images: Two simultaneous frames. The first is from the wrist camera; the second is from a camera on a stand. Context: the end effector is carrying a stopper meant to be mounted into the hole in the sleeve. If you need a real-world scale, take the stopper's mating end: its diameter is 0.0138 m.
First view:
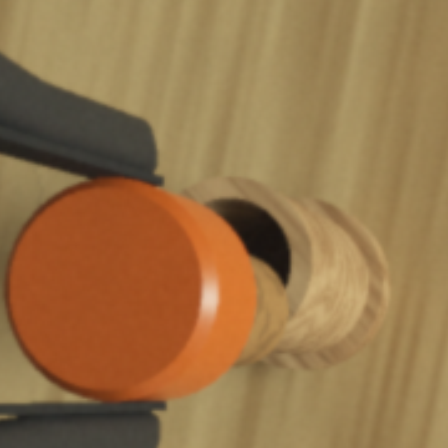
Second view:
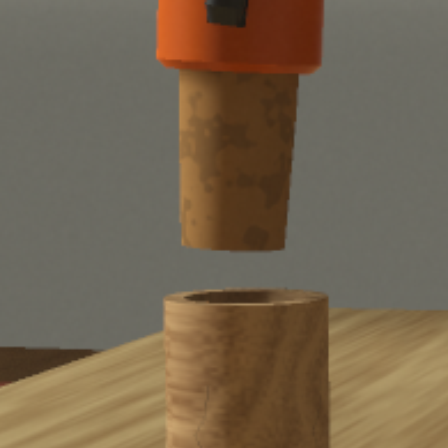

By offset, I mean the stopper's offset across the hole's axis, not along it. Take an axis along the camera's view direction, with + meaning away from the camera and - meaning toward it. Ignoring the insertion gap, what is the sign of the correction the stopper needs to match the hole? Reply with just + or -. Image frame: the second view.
-
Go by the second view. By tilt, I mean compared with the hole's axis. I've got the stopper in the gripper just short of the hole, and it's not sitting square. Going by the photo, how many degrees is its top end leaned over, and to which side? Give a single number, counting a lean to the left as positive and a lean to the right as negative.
-3°
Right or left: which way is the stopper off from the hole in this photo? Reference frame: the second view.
It's off to the left.
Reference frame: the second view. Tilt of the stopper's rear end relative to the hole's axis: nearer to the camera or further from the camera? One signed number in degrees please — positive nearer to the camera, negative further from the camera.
0
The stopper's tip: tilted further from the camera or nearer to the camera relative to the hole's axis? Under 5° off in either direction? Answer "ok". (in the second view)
ok
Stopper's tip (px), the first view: [233, 310]
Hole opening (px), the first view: [228, 261]
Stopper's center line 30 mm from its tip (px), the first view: [118, 291]
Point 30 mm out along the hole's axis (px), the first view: [134, 232]
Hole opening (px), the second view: [245, 296]
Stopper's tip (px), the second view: [233, 246]
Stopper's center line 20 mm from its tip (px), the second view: [238, 76]
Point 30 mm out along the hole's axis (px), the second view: [241, 36]
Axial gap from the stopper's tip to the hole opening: 5.4 mm
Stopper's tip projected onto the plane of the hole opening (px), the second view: [233, 291]
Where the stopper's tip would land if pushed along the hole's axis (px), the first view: [247, 312]
